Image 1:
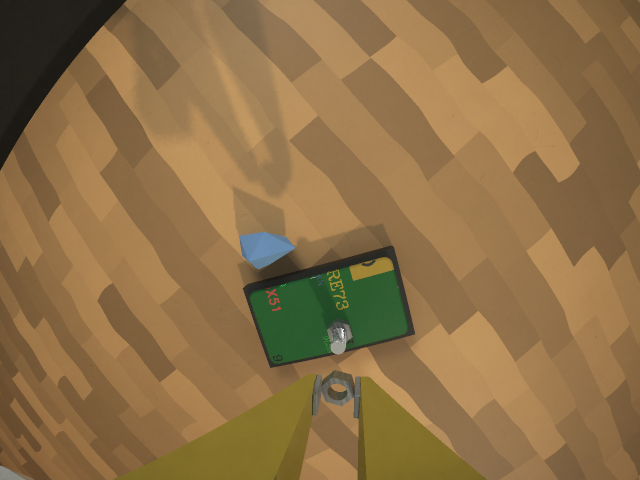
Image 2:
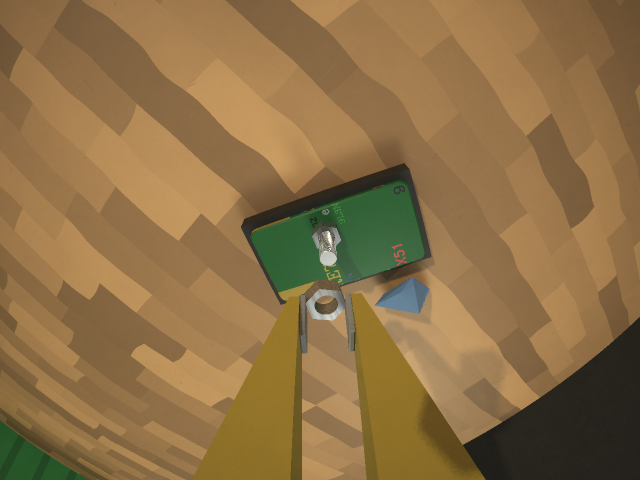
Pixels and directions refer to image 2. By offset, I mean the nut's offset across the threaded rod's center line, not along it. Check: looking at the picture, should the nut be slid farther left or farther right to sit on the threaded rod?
Farther right

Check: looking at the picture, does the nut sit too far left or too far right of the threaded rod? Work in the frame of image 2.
Too far left

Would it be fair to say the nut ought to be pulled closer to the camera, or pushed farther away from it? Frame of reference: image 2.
pushed
